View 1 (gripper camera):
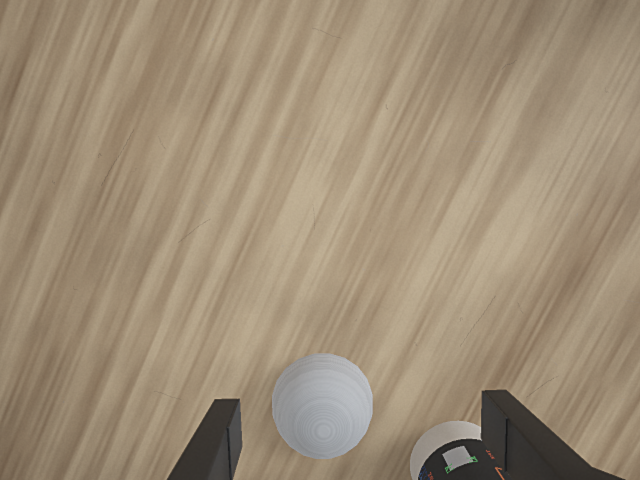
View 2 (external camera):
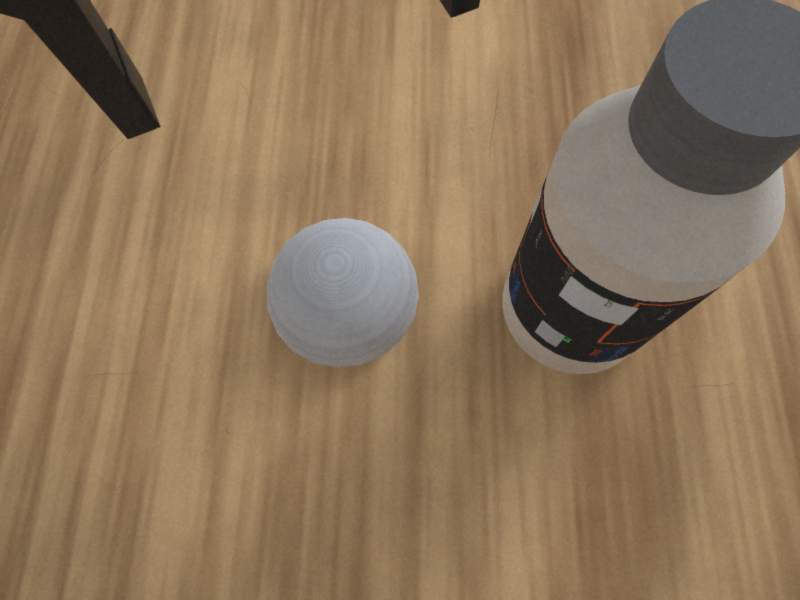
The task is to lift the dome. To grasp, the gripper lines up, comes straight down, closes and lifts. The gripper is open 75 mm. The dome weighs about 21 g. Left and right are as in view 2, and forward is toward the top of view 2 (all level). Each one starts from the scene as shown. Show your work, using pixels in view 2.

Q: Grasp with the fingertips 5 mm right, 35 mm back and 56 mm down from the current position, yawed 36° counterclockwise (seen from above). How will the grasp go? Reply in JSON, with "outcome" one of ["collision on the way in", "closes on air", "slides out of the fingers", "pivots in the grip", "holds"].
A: Open fingertips: (274, 371) and (398, 178)
Their height above the table: 18 mm
Way in: clear.
The fingers overlap it by 8 mm from their tips.
They meet a corner or a slope.
That's too steep for friction to hold.
Answer: {"outcome": "slides out of the fingers"}

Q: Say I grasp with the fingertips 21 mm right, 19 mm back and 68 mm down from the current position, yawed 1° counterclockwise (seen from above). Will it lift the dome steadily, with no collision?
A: Open fingertips: (291, 284) and (489, 197)
Their height above the table: 5 mm
Way in: a finger hits the dome at (290, 287).
Answer: No

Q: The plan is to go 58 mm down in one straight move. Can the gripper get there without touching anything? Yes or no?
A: Path of the gripper's tip: (298, 47) to (330, 178)
Height above the table: 73 mm to 15 mm
Nothing is in the way.
Answer: Yes

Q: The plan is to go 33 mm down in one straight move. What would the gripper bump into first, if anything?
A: Path of the gripper's tip: (298, 47) to (319, 130)
Height above the table: 73 mm to 41 mm
Nothing is in the way.
Answer: Nothing
